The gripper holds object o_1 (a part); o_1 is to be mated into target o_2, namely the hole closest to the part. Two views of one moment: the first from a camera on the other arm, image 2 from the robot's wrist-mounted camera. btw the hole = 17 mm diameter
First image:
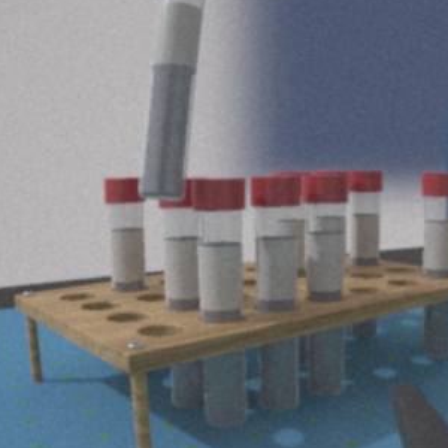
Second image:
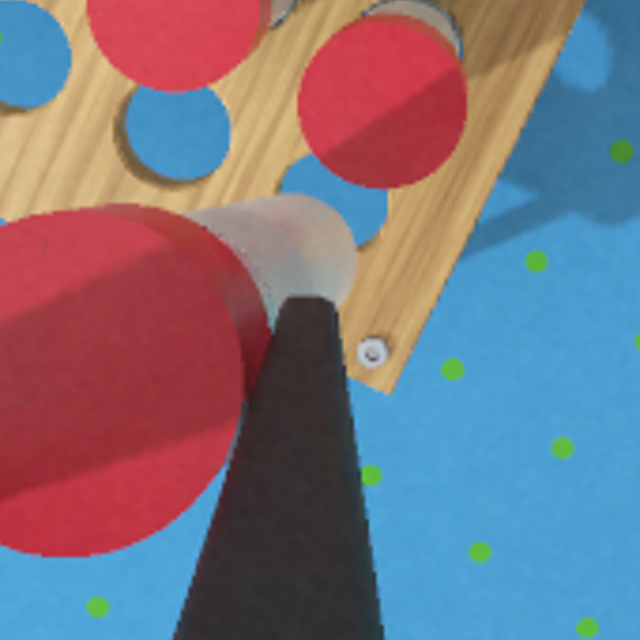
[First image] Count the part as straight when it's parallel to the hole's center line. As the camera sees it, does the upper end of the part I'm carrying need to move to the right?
No

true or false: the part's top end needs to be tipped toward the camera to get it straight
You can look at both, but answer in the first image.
true

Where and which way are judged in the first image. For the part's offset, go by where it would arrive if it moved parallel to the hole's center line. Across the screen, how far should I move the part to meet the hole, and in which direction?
2.0 mm to the left

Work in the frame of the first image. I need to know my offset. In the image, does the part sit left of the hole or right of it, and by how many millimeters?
Right of it, 2.0 mm

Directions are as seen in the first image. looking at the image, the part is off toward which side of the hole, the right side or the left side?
the right side

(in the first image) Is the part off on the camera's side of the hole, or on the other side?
the other side
